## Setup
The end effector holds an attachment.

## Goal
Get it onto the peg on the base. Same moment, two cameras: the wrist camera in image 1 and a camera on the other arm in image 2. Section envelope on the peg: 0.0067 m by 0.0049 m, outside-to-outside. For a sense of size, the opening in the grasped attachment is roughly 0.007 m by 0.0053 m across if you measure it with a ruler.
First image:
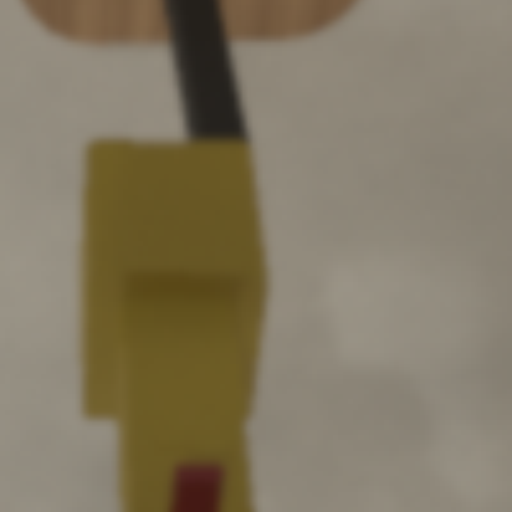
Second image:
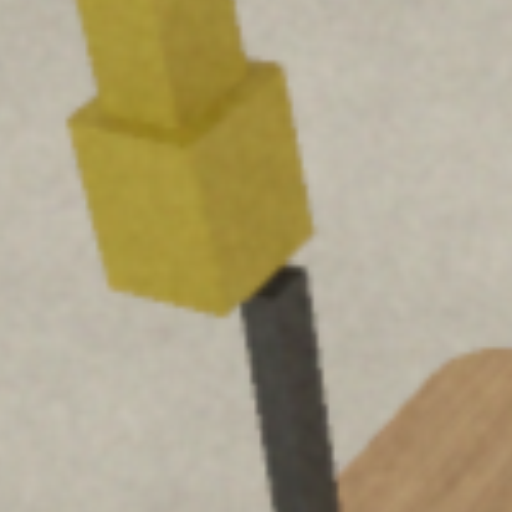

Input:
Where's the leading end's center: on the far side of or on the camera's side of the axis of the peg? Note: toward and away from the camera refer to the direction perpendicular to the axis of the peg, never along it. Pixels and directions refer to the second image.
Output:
Far side
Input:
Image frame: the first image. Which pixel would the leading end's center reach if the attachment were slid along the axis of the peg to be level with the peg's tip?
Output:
(161, 204)
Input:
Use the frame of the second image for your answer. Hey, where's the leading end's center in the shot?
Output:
(212, 261)
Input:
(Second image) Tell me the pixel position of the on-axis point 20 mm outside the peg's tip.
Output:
(249, 123)
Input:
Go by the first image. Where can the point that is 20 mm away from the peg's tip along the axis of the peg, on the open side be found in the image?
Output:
(251, 313)
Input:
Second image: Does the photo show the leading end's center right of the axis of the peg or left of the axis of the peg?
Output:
Left
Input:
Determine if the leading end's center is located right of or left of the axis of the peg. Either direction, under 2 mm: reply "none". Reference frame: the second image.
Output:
Left
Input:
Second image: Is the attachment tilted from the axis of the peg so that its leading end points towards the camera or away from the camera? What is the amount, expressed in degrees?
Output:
Towards, 2 degrees
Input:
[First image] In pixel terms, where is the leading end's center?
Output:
(163, 214)
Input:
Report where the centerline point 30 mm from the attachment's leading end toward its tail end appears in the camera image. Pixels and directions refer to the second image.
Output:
(160, 19)
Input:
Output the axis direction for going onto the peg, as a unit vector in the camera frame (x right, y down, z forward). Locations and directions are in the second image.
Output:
[0.06, 0.79, 0.61]
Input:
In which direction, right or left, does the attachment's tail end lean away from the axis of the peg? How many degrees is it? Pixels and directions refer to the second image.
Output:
Left, 2 degrees
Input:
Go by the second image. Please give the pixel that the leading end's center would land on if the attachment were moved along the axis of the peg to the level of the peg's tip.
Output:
(214, 273)
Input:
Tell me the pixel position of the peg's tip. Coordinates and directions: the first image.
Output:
(227, 189)
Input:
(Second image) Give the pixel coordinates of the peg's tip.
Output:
(272, 279)
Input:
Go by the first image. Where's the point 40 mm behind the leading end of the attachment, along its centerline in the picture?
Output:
(182, 488)
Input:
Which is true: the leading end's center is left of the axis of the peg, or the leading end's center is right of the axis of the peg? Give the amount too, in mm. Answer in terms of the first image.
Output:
Left, 6.8 mm
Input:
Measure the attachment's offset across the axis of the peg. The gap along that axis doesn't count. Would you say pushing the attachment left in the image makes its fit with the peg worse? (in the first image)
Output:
Yes
